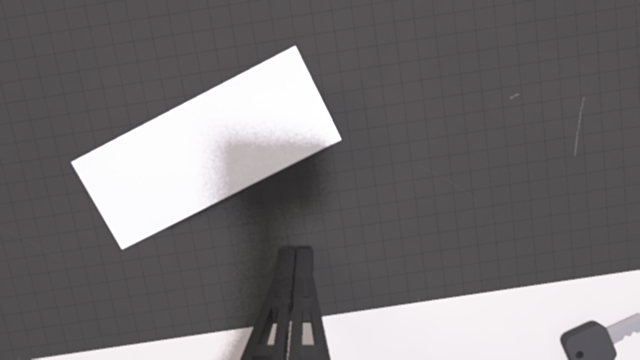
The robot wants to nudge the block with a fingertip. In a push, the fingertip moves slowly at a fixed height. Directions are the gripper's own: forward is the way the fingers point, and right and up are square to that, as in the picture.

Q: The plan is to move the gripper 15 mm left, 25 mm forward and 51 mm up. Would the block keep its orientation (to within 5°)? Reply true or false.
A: false

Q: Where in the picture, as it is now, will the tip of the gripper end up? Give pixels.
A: (260, 129)

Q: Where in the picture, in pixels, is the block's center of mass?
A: (229, 150)

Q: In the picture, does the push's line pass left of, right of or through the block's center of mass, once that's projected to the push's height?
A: Right of it

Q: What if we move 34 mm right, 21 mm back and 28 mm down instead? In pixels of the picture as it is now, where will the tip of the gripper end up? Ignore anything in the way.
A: (371, 334)
